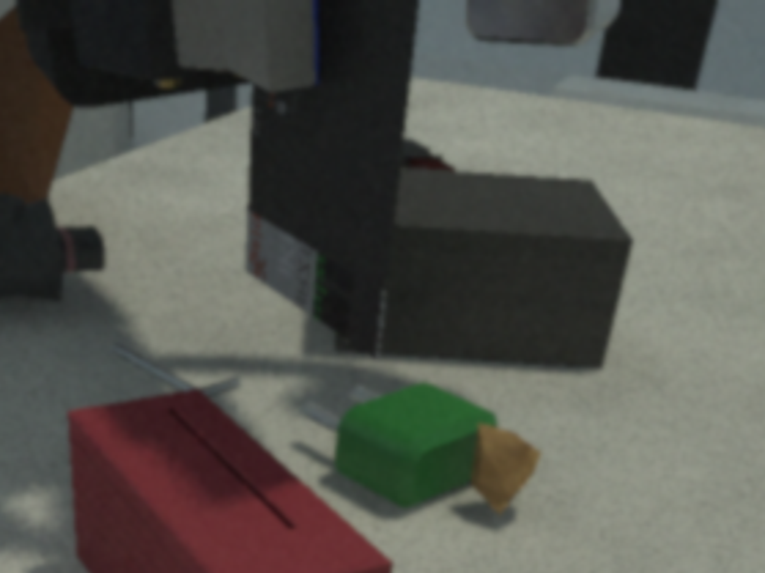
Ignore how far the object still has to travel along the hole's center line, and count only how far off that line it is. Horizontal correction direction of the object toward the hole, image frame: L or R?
L
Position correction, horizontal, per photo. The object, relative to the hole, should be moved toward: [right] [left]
Left
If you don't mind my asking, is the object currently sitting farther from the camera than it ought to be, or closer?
farther
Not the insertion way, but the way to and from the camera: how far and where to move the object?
27.5 mm closer to the camera
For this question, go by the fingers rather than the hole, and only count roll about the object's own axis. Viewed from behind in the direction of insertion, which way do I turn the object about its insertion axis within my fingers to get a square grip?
Clockwise
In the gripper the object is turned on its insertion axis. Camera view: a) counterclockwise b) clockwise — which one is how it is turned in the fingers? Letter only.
a
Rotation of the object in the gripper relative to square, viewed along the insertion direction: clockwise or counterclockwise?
Counterclockwise
